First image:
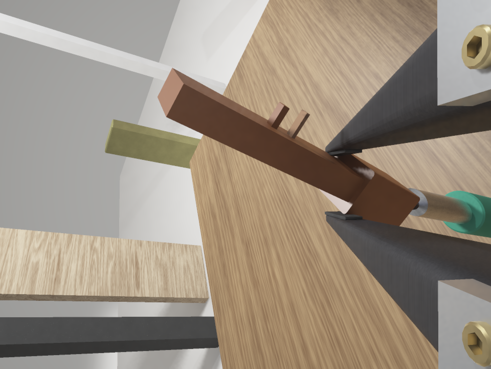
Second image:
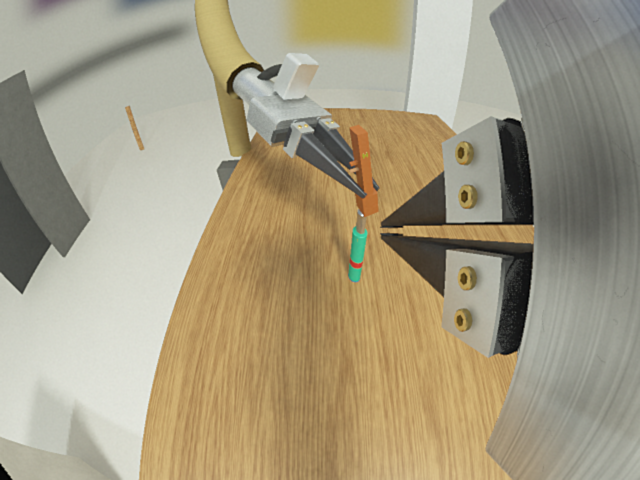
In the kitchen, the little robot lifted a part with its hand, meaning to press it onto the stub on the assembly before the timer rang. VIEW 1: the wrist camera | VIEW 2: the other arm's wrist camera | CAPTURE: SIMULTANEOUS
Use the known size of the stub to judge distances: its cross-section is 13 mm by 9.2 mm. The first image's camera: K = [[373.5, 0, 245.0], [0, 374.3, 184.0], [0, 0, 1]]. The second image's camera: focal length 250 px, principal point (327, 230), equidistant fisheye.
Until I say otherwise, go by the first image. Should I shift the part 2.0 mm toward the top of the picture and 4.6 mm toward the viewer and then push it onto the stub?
No. Swing the part's rear end 11 degrees toward the bottom of the picture and 3 degrees away from the viewer, pivoting on its leading end. Roll it 3 degrees anticlockwise, as seen from its rear end. Then make that move, and slide it straight on.

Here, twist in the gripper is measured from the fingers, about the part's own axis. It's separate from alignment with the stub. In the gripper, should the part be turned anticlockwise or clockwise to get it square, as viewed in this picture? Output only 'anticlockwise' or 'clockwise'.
anticlockwise

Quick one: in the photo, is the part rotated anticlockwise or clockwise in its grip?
It's rotated clockwise in its grip.

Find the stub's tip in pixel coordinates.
(409, 201)

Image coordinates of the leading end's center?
(388, 202)

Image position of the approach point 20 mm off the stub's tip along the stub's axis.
(369, 192)

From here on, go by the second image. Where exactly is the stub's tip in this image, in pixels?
(362, 210)

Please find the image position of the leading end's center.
(367, 208)

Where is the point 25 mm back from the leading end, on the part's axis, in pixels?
(365, 189)

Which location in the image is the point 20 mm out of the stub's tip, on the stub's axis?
(364, 195)

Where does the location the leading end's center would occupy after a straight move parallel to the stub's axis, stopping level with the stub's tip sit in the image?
(366, 212)

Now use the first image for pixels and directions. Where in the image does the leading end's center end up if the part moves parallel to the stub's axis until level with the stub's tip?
(397, 204)

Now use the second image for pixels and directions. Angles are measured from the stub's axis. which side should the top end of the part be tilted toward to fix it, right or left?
right

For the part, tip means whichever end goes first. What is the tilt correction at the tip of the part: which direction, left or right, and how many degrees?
Left, 9°
